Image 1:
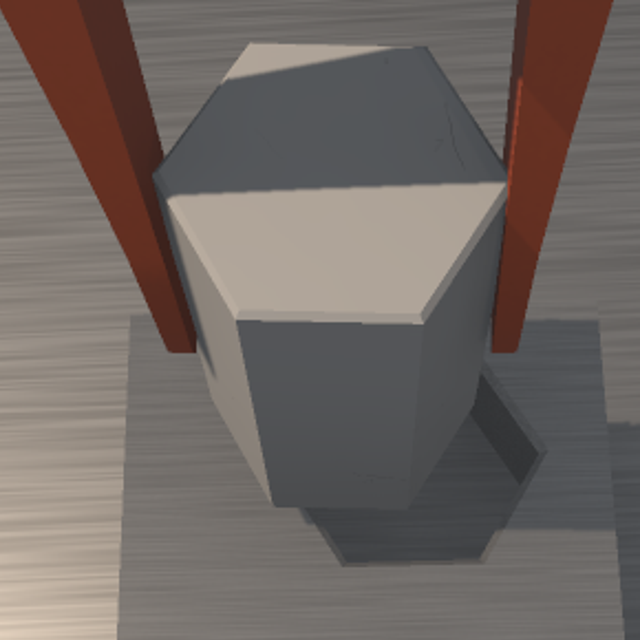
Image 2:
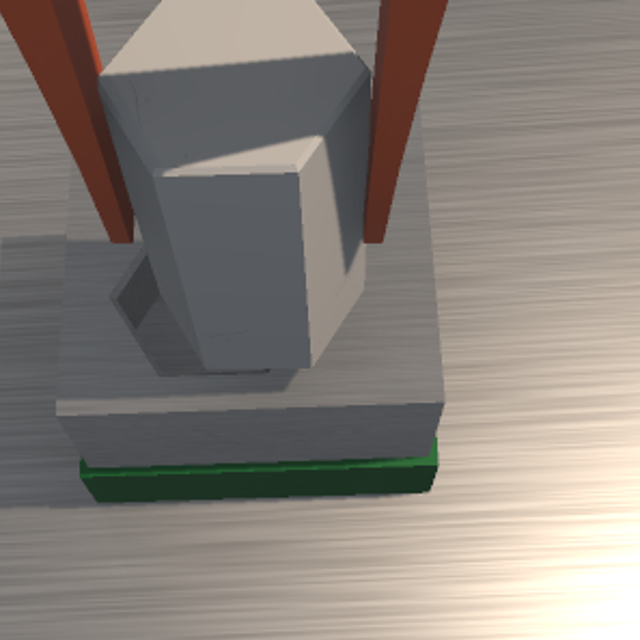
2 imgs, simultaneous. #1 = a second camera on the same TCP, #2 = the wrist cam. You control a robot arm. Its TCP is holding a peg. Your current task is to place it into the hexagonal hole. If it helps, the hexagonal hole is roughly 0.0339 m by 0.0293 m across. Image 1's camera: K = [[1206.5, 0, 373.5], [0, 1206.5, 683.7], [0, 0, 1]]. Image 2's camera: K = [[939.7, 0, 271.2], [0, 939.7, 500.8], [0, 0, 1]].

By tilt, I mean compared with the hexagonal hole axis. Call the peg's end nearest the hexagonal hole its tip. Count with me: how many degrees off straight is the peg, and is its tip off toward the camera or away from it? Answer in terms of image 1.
3 degrees, away from the camera.

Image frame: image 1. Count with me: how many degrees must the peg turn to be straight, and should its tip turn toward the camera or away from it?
3 degrees, toward the camera.

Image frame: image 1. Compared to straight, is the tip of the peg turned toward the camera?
No

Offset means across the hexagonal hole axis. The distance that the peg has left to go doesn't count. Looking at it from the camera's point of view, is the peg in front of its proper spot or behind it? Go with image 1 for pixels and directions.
behind

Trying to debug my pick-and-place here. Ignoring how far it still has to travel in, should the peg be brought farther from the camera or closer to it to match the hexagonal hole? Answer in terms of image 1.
Closer

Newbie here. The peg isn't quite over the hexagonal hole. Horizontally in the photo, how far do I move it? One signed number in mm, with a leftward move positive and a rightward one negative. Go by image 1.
-8 mm

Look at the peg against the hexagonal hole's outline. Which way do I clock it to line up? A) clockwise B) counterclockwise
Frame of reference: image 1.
B

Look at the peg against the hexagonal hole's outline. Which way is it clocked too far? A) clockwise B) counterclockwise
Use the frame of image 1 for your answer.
A

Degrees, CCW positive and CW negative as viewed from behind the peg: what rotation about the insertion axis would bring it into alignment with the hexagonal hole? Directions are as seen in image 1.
2°
